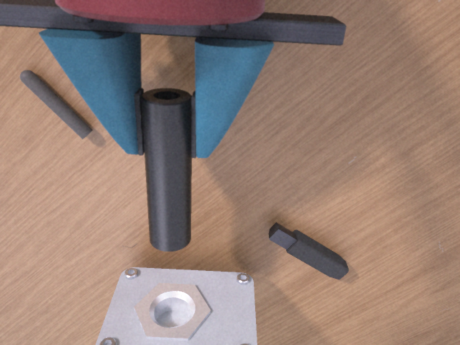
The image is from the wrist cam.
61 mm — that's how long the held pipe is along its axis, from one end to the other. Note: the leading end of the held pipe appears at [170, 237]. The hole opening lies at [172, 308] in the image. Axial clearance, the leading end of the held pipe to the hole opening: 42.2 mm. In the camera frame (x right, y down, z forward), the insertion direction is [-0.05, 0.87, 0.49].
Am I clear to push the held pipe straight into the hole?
Yes. It's lined up and straight, so slide it straight in.
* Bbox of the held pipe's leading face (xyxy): [149, 225, 191, 251]
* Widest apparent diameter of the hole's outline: 37 px
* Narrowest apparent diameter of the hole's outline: 29 px
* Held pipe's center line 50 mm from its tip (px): [167, 124]
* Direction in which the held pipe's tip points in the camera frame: [-0.06, 0.87, 0.49]
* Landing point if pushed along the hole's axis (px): [172, 308]
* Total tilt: 0.2 deg
